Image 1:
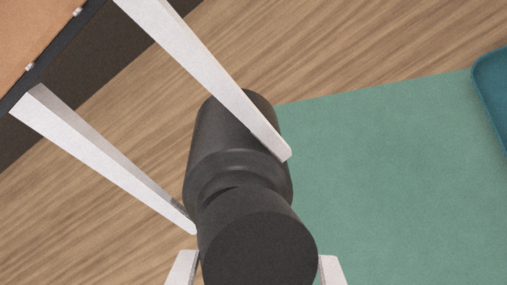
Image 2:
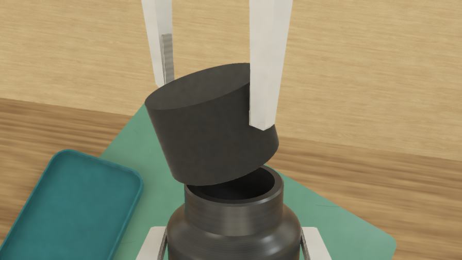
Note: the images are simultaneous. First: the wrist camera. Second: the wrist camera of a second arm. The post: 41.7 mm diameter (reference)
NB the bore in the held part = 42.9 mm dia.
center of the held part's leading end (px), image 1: (247, 233)
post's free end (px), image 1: (238, 221)
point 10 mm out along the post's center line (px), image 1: (238, 235)
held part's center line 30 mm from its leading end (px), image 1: (261, 265)
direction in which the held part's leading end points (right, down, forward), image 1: [-0.20, -0.23, 0.95]
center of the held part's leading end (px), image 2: (224, 154)
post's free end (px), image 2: (233, 179)
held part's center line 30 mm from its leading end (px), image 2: (203, 87)
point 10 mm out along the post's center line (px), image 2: (234, 157)
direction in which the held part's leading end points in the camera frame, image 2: [0.27, 0.88, 0.38]
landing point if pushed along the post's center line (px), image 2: (224, 177)
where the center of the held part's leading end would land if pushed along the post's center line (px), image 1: (246, 219)
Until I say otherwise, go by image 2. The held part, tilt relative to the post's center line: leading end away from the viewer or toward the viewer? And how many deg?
away, 3°
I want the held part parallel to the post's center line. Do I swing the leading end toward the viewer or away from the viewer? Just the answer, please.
toward
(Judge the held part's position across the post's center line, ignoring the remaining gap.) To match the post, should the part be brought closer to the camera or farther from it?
Closer
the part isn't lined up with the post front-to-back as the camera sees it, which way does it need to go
forward, toward the camera
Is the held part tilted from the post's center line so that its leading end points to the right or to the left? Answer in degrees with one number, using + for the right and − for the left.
16
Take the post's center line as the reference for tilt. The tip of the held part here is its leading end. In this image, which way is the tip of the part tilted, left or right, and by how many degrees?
Right, 16 degrees
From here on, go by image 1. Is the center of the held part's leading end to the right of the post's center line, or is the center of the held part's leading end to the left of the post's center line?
right
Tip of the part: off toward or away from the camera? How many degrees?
Away, 13°
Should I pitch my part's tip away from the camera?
No.
